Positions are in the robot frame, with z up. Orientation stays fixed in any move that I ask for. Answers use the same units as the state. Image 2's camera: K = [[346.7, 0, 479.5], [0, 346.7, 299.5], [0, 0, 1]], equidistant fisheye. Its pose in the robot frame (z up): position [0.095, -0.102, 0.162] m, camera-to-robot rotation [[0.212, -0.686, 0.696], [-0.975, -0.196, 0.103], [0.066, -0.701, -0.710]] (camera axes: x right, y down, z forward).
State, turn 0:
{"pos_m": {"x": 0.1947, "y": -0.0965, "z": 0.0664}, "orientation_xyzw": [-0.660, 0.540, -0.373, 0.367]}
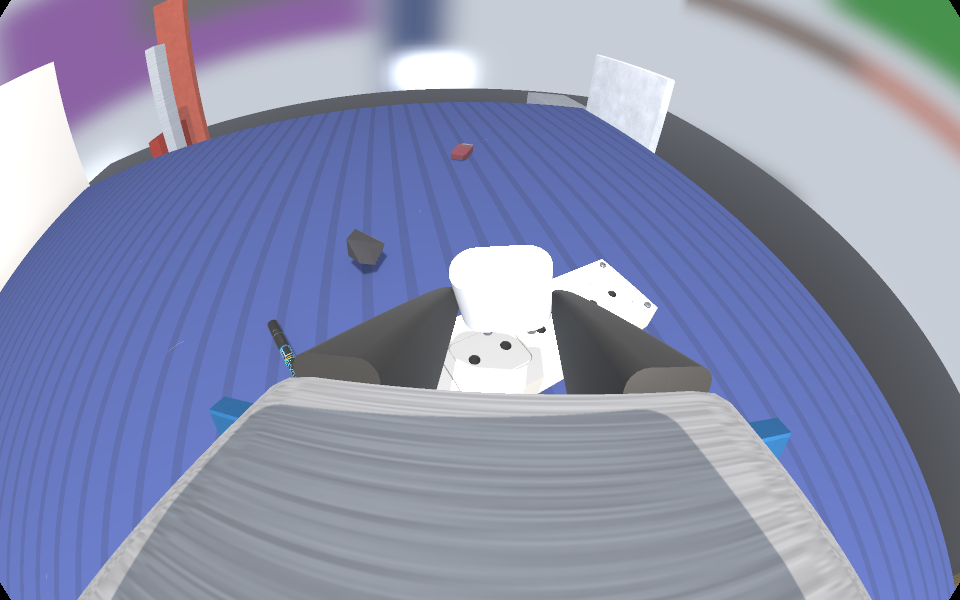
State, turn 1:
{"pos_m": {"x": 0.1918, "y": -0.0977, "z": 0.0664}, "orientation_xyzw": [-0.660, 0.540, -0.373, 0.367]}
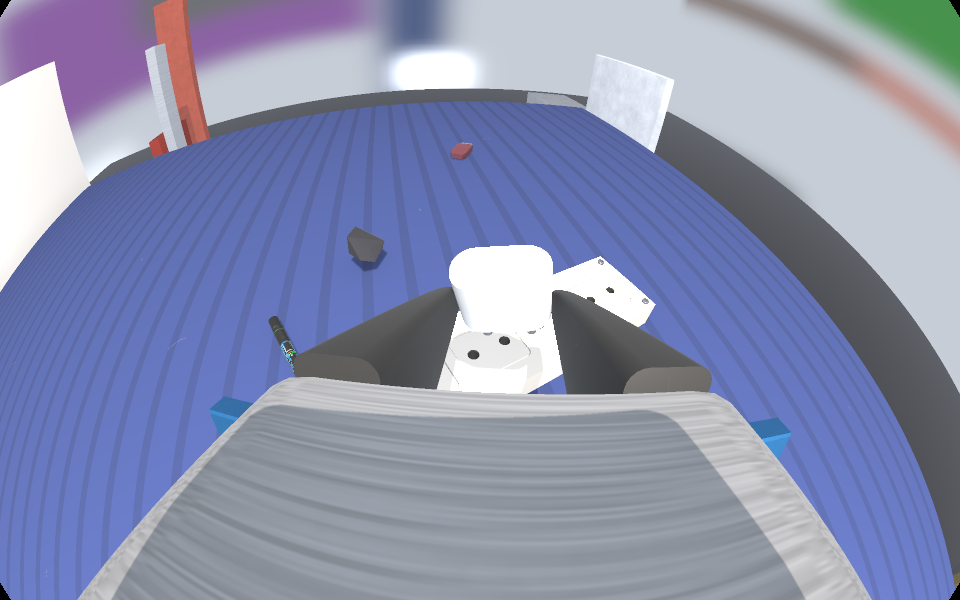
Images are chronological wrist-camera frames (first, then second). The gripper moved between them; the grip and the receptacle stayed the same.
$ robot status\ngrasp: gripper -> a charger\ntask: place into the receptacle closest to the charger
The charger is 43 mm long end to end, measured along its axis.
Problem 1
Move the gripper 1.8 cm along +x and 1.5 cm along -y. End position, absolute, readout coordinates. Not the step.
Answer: {"x": 0.2098, "y": -0.1127, "z": 0.0664}
